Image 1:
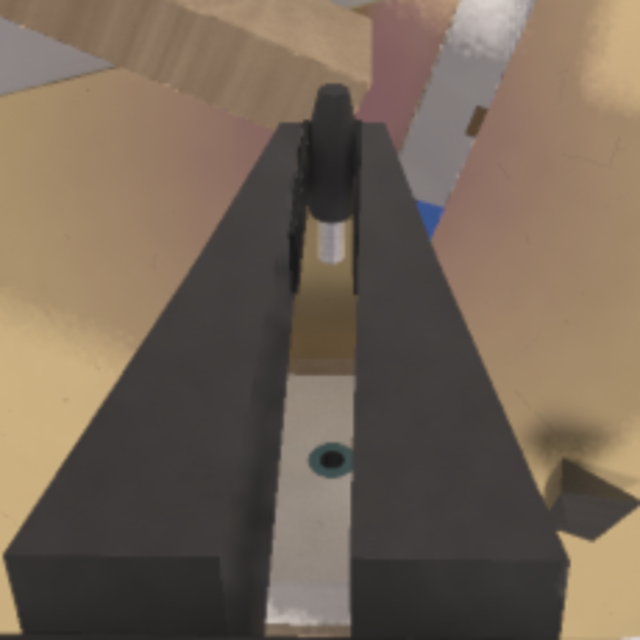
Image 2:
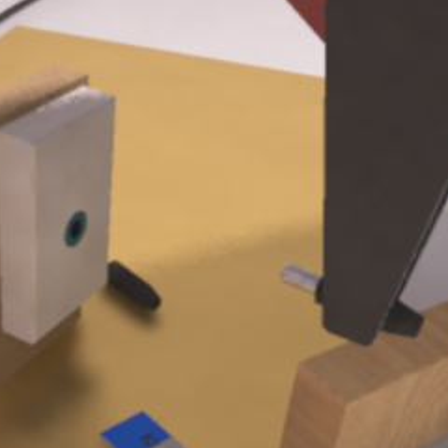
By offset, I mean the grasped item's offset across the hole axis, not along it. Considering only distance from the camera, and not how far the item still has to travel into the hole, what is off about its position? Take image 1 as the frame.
It is too close to the camera
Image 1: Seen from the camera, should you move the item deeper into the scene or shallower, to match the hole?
Deeper
